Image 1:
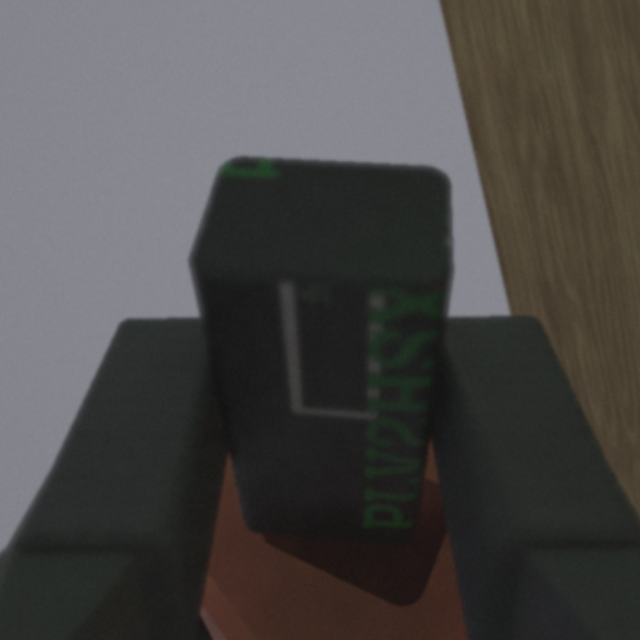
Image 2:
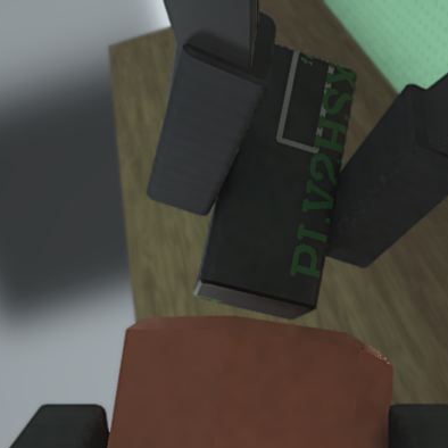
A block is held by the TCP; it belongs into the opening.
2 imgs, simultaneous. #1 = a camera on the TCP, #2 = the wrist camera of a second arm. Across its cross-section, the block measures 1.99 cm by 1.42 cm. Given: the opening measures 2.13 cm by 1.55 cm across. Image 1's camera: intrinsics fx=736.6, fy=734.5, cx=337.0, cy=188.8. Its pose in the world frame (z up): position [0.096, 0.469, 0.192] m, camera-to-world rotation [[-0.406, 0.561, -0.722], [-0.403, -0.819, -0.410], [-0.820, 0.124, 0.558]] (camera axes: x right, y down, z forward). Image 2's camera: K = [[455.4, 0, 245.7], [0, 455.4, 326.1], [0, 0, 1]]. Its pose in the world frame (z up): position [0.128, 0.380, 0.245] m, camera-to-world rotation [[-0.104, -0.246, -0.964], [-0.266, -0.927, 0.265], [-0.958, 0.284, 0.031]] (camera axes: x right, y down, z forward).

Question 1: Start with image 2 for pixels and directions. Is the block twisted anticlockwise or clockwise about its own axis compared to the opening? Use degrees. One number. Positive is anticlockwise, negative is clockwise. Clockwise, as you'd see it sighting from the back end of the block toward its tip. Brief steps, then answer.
Across its tip, its midline runs from (198, 290) to (302, 315)
Matched to the opening, that would run from (200, 295) to (305, 311)
So it's rolled about 21° anticlockwise
=> 21
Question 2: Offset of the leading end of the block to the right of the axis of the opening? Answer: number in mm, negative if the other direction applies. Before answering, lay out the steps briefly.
Tip at (251, 303), opening at (263, 338)
Gap along the axis ≈ 6.0 mm
Pushed straight in, it lands at (248, 337)
Its miss has a component of 15.6 px to the left
Scale that way ≈ 5.86 px/mm
Offset = 15.6 / 5.86 = 2.7 mm
=> -2.7
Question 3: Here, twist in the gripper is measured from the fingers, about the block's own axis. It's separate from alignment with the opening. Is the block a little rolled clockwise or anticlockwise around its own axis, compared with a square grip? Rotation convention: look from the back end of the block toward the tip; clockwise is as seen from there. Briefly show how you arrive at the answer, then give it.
Across its tip, its midline runs from (198, 290) to (302, 315)
Square in the fingers, that would run from (199, 289) to (300, 316)
So it's rolled about 6° clockwise
=> Clockwise
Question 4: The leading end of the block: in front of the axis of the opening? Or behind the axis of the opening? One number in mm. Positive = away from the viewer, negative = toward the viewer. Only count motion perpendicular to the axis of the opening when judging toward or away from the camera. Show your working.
Image 2: tip at (251, 303), opening at (263, 338)
Image 1: tip at (333, 481), opening at (358, 514)
Let g be the gap along the axis, d the offset away from image 2's camera, and s the offset to the right in image 2
s ≈ -2.7 mm
In image 2 it looks 5.9 mm out along the axis: 0.99 g - 0.15 d = 5.9
In image 1 it looks 4.0 mm out along the axis: 0.45 g + 0.81 d - 0.37 s = 4.0
Solving: g = 6.0 mm, d = 0.4 mm
=> 0.4
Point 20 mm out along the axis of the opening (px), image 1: (344, 422)
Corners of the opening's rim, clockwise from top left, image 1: (311, 432), (461, 492), (415, 615), (252, 537)
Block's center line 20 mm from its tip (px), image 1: (331, 386)
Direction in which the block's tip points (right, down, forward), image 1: [0.01, 0.75, 0.66]
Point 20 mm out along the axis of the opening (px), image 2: (274, 228)
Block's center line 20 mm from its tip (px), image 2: (273, 196)
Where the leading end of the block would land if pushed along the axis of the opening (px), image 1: (338, 506)
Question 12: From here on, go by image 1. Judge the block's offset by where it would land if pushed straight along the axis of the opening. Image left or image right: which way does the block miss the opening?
Image left
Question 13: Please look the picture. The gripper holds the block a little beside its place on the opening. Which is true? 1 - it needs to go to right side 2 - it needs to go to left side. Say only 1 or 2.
1
